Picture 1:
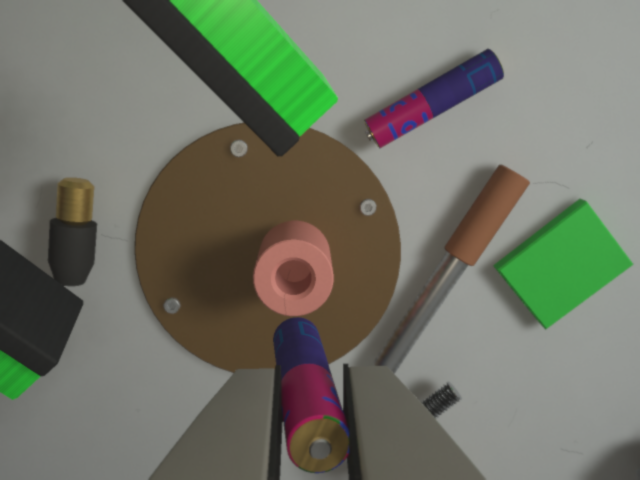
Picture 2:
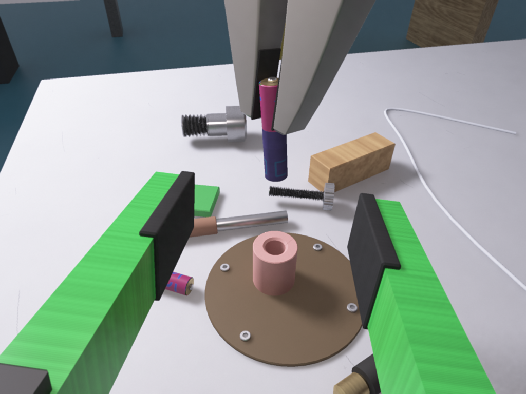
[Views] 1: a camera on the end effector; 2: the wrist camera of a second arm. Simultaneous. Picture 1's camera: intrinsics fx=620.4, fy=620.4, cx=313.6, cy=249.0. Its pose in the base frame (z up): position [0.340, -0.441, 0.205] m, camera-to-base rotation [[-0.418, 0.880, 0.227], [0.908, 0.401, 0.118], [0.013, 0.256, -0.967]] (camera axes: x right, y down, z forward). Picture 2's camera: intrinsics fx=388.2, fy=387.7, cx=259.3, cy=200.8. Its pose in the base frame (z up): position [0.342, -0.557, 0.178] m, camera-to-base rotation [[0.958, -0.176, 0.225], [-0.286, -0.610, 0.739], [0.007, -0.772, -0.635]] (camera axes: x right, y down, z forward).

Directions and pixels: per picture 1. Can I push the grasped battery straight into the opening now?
No. Swing the grasped battery's back end 6° left, pivoting on its tip. Shift the grasped battery 1.5 mm left. Then slide it straight in.
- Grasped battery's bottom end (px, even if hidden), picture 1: [296, 338]
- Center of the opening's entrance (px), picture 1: [293, 279]
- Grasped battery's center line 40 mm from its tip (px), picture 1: [316, 432]
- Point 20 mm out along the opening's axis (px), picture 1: [291, 301]
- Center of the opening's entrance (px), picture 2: [275, 246]
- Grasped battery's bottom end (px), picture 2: [276, 176]
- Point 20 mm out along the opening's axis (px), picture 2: [276, 218]
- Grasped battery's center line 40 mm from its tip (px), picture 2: [272, 91]
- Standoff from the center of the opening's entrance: 44.7 mm
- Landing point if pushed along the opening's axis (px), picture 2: [273, 244]
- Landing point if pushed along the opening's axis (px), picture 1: [298, 278]

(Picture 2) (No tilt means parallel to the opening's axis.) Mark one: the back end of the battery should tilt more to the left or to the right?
right
